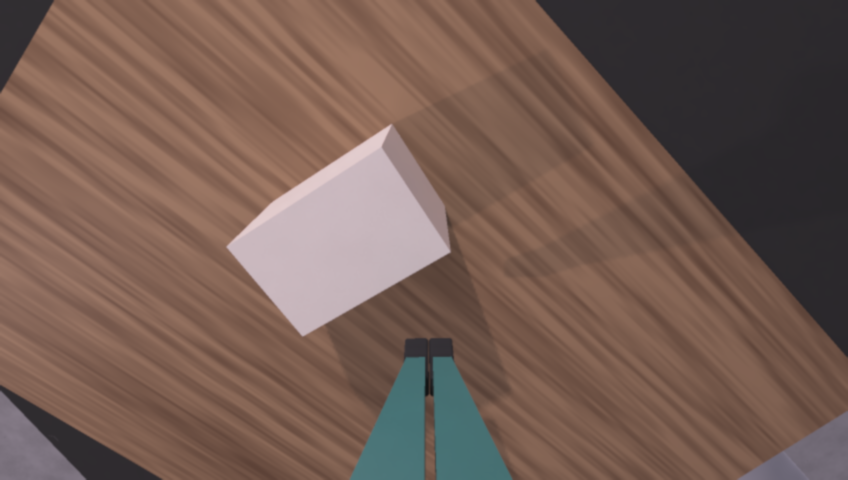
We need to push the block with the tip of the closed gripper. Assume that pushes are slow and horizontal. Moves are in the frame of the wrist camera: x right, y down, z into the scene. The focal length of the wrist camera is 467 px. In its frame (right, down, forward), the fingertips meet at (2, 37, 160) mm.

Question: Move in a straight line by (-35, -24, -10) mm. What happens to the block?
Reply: It slides, and turns clockwise by about 25° (seen from above).
